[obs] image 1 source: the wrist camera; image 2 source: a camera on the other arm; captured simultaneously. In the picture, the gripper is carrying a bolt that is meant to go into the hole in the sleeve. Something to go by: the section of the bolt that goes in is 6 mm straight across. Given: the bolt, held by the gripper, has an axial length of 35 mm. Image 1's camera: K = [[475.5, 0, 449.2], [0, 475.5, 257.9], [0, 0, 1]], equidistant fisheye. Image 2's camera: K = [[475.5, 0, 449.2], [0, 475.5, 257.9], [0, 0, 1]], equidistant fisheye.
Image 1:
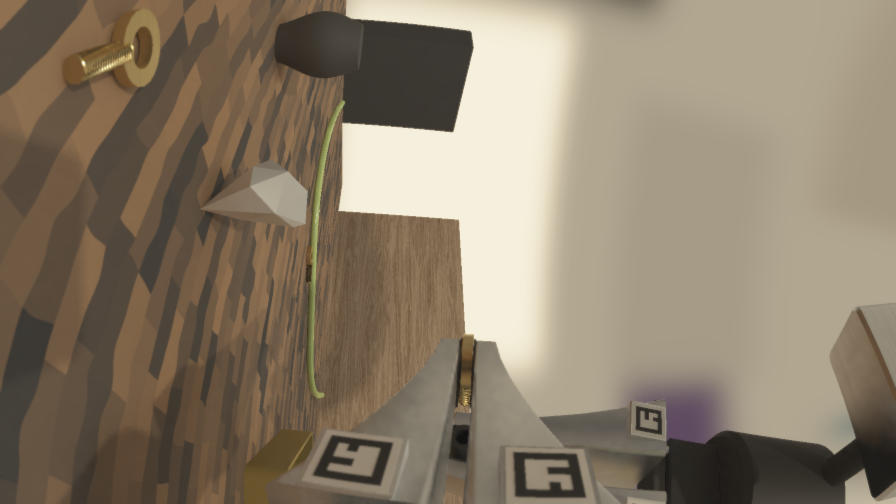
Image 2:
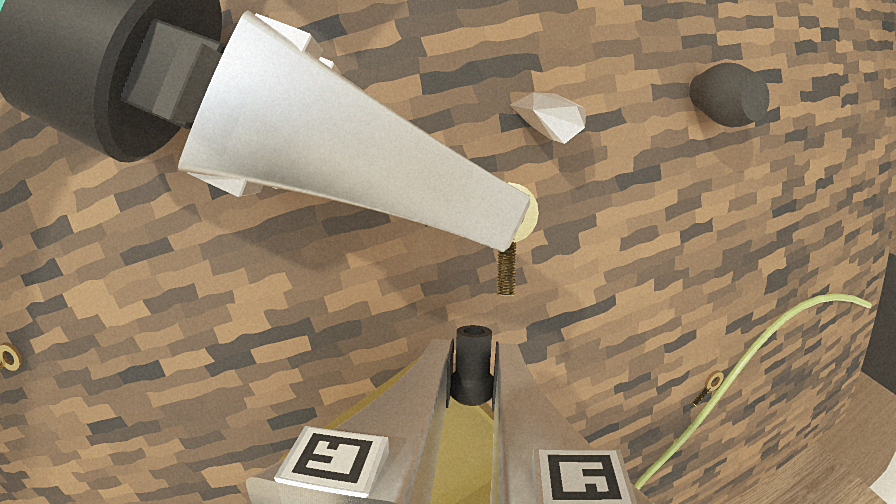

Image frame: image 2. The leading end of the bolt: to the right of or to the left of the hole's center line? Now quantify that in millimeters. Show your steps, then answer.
Tip at [505, 294], hole at [474, 331]
Gap along the axis ≈ 12.0 mm
Pushed straight in, it lands at [503, 330]
Its miss has a component of 29.3 px right
Scale that way ≈ 3.15 px/mm
Offset = 29.3 / 3.15 = 9.3 mm
Final answer: right, 9.3 mm
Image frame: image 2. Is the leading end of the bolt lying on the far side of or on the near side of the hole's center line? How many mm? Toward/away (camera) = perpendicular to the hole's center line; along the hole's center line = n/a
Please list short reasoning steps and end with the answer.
Image 2: tip at [505, 294], hole at [474, 331]
Image 1: tip at [466, 400], hole at [464, 436]
Let g be the gap along the axis, d the offset away from image 2's camera, and s the offset to the right in image 2
s ≈ 9.3 mm
In image 2 it looks 11.8 mm out along the axis: 0.94 g + 0.34 d - 0.01 s = 11.8
In image 1 it looks 0.1 mm across the axis (right is positive): -0.98 d + 0.2 s = 0.1
Solving: g = 12.0 mm, d = 1.8 mm
Final answer: far side, 1.8 mm
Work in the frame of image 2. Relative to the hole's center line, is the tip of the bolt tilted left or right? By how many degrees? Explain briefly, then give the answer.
Tip at [505, 294]
30 mm back along its center line: [508, 197]
If it were straight, that would be at [510, 197]
The difference has a component of 1.9 px left
At about 3.31 px/mm, that's 1.9 / 3.31 = 0.6 mm
Its tail end leans asin(0.6 / 30) = 1° that way, so its tip points right
Final answer: right, 1°
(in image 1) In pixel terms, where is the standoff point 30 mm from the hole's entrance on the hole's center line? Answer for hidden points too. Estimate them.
[466, 395]
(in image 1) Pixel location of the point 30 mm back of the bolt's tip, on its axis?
[467, 352]
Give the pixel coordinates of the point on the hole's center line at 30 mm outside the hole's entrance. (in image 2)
[477, 236]
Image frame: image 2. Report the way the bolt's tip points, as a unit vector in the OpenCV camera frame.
[0.00, 0.98, 0.19]
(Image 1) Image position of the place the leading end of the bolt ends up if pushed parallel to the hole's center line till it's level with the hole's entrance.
[465, 416]
